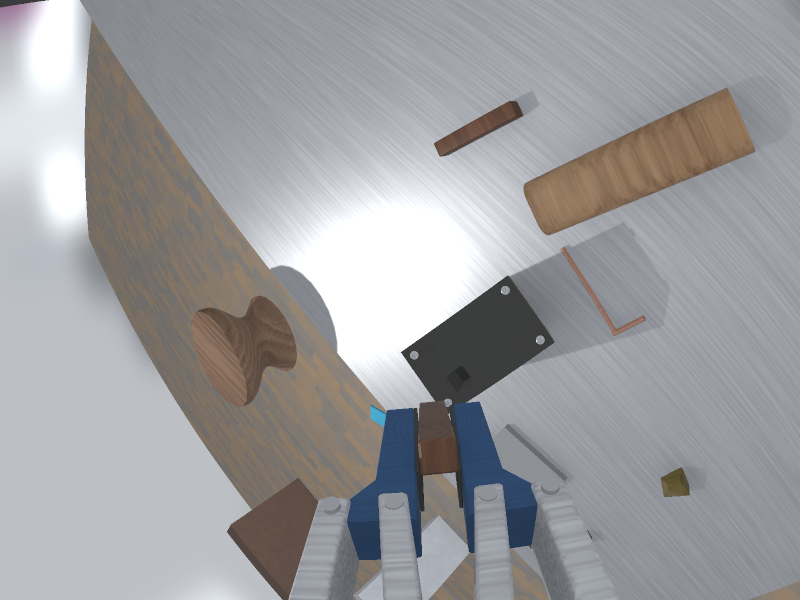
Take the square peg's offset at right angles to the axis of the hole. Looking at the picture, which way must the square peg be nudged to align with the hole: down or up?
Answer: Down
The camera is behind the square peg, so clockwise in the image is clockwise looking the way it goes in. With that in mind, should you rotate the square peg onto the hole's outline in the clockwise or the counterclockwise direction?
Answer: Rotate it in the counterclockwise direction.
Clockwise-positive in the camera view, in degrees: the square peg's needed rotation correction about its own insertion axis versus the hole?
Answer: -30°
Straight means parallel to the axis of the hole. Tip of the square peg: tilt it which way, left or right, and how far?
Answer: 12° to the right
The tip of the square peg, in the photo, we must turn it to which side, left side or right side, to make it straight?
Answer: right
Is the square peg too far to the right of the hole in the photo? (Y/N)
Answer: N
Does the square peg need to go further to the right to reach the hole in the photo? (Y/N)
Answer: Y
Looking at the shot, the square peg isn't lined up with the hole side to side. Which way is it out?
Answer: Left
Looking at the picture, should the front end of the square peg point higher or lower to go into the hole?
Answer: higher
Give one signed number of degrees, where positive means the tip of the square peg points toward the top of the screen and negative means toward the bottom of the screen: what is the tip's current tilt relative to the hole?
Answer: -6
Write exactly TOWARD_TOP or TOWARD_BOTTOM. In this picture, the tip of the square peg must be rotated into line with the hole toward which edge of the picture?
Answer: TOWARD_TOP
